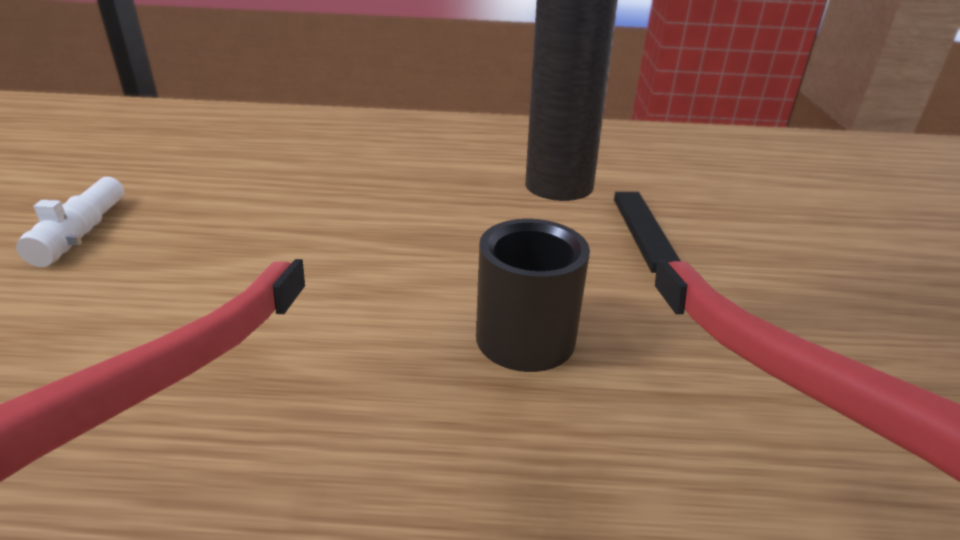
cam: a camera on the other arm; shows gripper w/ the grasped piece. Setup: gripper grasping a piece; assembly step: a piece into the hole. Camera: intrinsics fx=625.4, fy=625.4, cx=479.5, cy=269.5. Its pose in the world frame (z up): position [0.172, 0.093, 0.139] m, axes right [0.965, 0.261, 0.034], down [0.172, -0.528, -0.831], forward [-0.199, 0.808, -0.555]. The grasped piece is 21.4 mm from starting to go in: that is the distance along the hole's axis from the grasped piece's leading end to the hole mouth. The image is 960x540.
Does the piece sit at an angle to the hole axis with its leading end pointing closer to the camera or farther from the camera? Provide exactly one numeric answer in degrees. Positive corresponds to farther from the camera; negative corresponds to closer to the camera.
0

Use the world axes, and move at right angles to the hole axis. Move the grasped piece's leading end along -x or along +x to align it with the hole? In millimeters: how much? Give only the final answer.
5.5 mm -x

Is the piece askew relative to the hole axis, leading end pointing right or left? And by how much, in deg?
1 deg right

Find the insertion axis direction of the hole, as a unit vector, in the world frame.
[0.00, 0.00, -1.00]
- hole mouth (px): [534, 245]
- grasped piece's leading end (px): [559, 185]
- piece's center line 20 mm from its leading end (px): [565, 119]
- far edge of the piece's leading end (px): [560, 171]
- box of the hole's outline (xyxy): [494, 225, 574, 267]
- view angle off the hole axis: 59 deg
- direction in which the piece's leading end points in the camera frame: [-0.02, 0.83, 0.55]
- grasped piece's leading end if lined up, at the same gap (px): [540, 183]
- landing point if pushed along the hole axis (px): [552, 247]
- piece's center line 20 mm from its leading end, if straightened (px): [566, 119]
